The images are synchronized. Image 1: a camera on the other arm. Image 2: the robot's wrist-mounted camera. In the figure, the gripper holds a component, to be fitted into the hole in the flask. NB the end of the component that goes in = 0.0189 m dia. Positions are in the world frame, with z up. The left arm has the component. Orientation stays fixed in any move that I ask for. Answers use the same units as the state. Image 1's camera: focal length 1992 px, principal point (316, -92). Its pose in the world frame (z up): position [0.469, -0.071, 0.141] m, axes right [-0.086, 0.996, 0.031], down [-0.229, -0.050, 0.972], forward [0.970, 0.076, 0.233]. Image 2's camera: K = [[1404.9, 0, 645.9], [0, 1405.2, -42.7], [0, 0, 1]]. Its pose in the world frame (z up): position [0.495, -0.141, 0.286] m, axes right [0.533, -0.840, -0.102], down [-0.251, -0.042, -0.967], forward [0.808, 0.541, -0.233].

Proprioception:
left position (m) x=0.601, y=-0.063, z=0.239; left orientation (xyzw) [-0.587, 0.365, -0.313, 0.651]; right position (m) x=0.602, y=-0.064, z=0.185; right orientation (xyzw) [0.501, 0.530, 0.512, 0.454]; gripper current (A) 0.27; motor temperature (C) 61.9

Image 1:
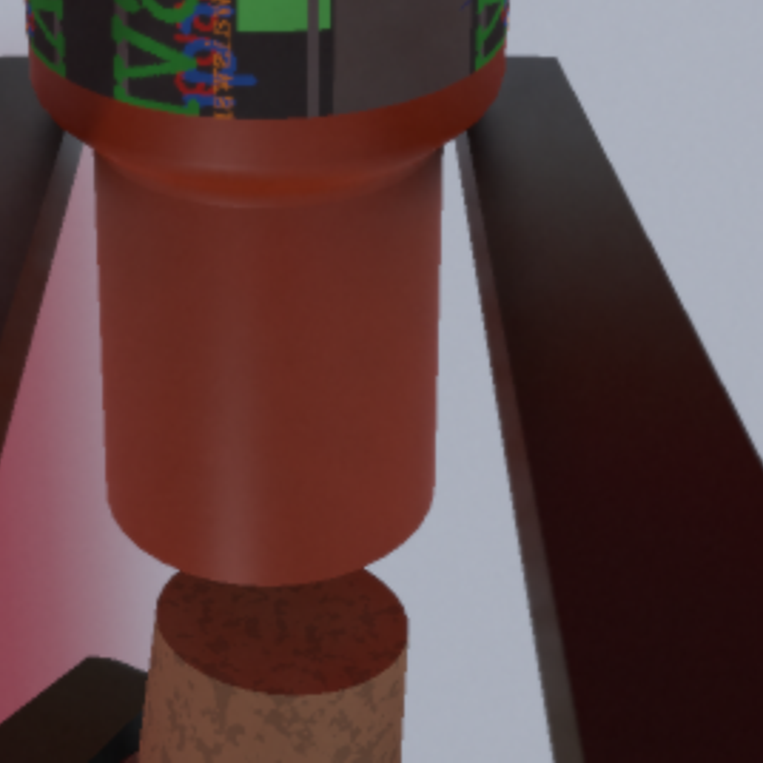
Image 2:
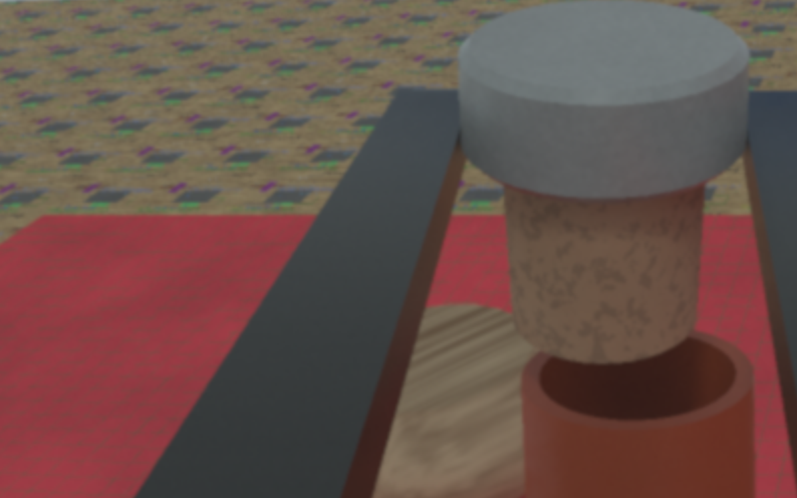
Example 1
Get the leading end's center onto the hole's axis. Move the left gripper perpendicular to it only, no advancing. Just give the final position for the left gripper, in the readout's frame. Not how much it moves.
x=0.606, y=-0.063, z=0.238
